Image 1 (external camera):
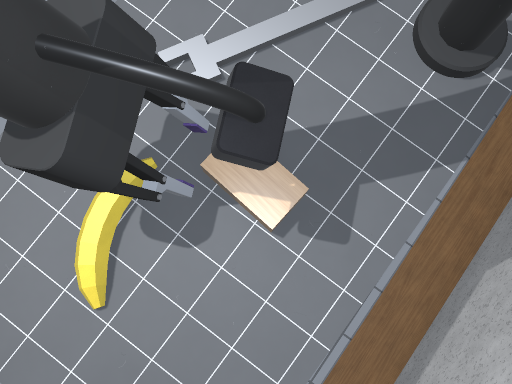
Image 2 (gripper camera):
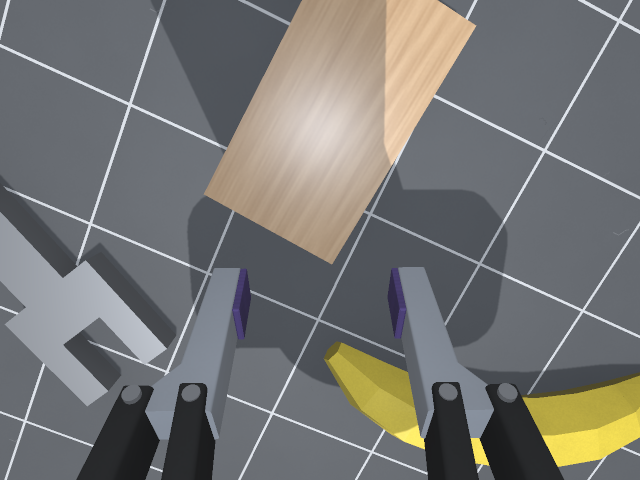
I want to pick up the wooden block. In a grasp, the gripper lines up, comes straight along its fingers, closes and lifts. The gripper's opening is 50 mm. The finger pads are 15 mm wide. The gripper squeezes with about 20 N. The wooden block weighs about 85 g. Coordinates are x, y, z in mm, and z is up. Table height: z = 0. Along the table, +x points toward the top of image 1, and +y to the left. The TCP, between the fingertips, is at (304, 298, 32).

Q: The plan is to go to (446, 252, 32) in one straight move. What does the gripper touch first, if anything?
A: Nothing
